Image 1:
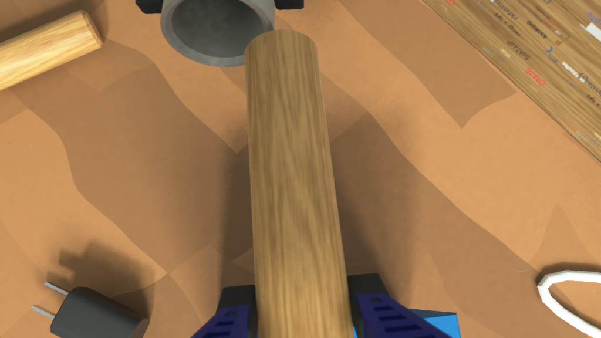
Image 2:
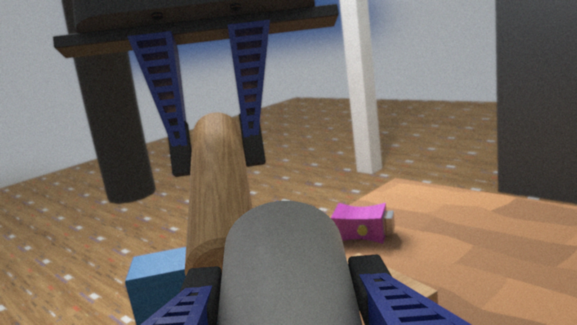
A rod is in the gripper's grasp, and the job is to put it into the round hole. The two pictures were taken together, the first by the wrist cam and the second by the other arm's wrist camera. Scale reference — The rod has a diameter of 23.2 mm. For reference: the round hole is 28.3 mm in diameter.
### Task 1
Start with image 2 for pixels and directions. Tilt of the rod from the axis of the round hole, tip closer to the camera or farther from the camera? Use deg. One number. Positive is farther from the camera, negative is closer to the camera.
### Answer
-1

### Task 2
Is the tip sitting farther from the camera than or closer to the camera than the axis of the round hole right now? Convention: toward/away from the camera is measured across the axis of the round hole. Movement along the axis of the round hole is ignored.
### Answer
Farther

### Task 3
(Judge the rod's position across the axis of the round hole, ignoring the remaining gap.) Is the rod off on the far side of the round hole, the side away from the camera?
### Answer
Yes
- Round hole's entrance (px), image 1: (217, 32)
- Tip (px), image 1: (280, 49)
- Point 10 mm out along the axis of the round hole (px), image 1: (215, 58)
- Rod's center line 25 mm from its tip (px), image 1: (286, 116)
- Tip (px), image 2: (223, 272)
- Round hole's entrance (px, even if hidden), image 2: (283, 250)
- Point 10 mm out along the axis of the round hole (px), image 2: (282, 229)
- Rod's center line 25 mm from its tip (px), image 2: (221, 225)
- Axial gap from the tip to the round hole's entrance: 1.1 mm
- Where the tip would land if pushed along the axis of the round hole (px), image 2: (223, 274)
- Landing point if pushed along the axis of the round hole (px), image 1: (280, 47)
